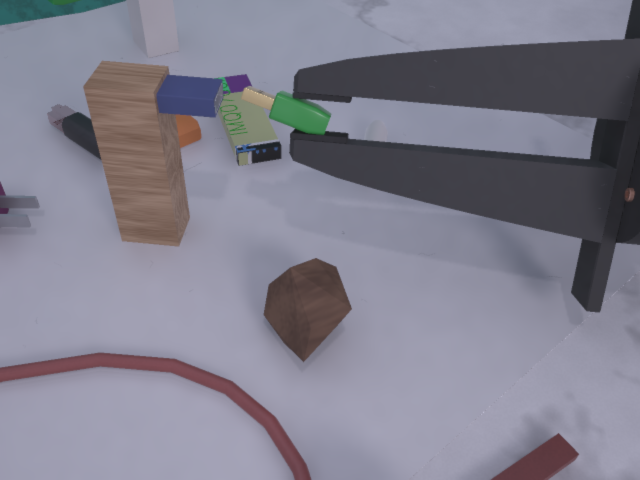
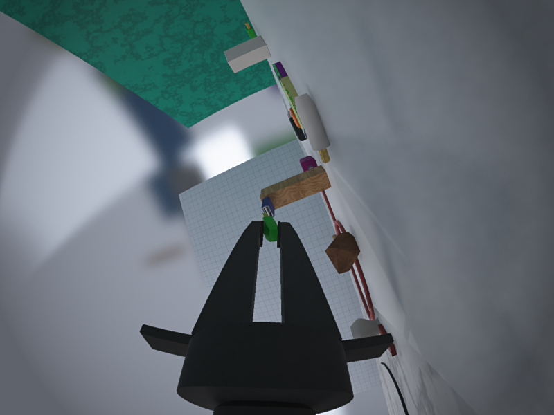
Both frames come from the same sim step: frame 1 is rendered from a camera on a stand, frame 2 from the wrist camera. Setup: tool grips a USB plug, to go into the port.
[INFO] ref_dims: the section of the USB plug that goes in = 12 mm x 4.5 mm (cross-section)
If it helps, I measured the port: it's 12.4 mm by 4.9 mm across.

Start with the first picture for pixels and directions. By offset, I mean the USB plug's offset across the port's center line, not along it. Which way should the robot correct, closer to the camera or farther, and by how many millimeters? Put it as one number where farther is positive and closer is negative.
+2.1 mm

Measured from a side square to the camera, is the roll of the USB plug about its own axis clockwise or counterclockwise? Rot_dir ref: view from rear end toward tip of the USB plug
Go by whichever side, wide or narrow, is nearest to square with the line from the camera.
Counterclockwise

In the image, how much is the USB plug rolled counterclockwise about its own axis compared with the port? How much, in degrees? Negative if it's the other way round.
-27

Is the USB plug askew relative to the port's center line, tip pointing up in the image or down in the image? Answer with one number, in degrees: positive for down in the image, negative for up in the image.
-16

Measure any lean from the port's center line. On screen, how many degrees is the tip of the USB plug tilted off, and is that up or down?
16°, up

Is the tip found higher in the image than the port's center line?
Yes

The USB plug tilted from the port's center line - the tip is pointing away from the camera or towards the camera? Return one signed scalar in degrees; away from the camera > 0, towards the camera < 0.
-3
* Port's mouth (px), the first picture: (218, 98)
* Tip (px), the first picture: (245, 92)
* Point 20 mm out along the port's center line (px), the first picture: (270, 102)
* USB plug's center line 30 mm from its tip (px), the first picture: (319, 120)
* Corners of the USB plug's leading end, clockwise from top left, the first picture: (244, 87), (249, 85), (245, 96), (240, 99)
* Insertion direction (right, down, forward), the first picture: [-0.99, -0.09, 0.05]
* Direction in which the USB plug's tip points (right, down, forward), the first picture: [-0.93, -0.35, -0.06]
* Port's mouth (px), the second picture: (268, 211)
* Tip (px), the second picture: (264, 218)
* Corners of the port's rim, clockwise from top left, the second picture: (263, 207), (267, 206), (272, 215), (268, 217)
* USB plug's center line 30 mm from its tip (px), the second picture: (272, 233)
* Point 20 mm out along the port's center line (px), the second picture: (267, 221)
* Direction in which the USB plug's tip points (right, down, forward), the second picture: [-0.29, -0.41, 0.87]
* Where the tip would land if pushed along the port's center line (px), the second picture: (264, 213)
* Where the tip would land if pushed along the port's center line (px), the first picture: (217, 89)

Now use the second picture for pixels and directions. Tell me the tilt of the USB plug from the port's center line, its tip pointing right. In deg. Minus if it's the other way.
-16
